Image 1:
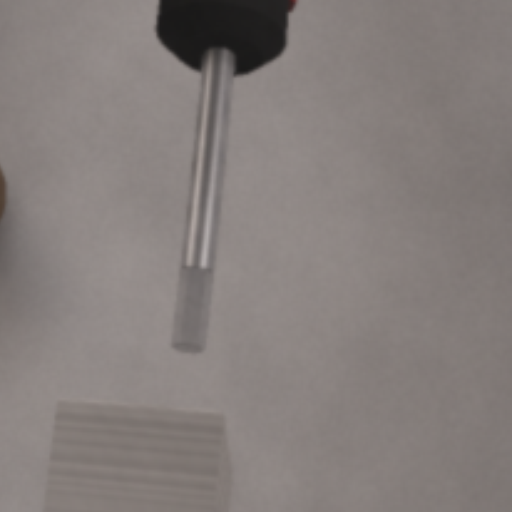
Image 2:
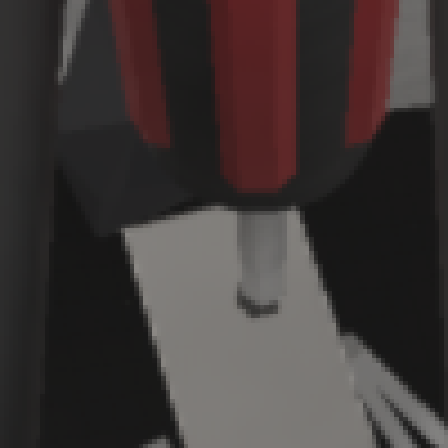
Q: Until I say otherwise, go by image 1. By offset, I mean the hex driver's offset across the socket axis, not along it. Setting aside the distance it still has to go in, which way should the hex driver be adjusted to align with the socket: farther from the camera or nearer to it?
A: Farther
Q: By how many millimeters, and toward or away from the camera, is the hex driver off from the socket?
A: 3.0 mm toward the camera.
